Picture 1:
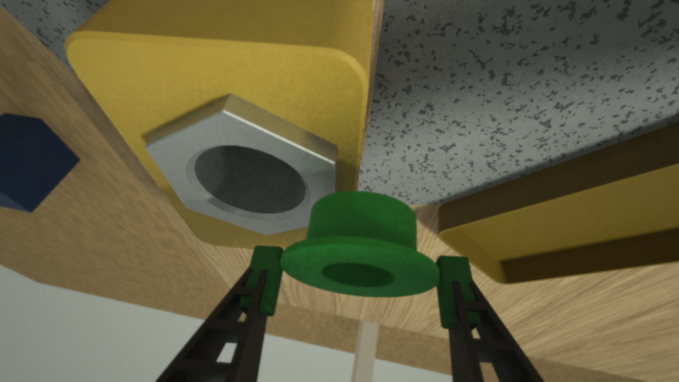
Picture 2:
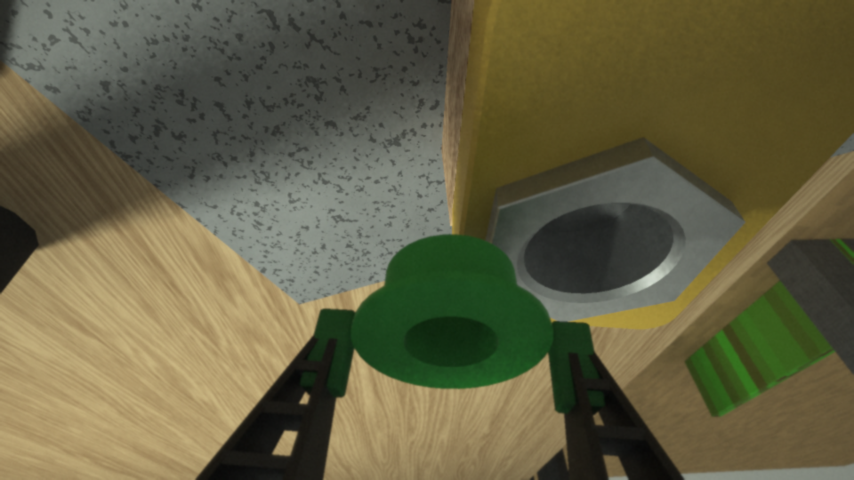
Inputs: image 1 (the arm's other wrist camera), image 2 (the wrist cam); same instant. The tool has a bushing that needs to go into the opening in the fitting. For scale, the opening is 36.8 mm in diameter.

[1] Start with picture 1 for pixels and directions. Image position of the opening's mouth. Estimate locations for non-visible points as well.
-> [249, 188]

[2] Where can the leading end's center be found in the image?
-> [362, 219]

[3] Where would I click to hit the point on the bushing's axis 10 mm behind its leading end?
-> [360, 249]

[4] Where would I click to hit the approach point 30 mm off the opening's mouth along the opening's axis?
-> [221, 275]

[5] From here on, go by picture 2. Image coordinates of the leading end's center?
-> [450, 280]

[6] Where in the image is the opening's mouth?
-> [596, 260]

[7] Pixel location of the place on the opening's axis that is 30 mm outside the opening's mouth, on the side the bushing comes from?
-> [628, 371]

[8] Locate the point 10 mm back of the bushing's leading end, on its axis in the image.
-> [450, 314]

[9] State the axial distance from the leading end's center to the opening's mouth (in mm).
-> 8.6

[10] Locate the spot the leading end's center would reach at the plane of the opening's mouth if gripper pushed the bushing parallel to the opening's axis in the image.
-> [450, 254]

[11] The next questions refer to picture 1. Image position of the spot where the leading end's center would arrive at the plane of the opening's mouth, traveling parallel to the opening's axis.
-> [364, 196]

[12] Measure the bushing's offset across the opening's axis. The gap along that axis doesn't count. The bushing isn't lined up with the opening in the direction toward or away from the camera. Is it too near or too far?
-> Too near

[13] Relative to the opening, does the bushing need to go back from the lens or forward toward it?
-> Back from the lens, 7.9 mm.

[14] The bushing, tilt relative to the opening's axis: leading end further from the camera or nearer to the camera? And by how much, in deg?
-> 4.4 degrees nearer

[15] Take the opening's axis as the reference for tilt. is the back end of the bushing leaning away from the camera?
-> yes

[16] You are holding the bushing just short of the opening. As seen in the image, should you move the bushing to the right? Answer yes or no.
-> No

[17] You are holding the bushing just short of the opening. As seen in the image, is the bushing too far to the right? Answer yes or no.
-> Yes

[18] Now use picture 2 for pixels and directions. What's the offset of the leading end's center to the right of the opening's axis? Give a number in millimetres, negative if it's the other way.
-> -36.8

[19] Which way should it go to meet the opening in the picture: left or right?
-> Right
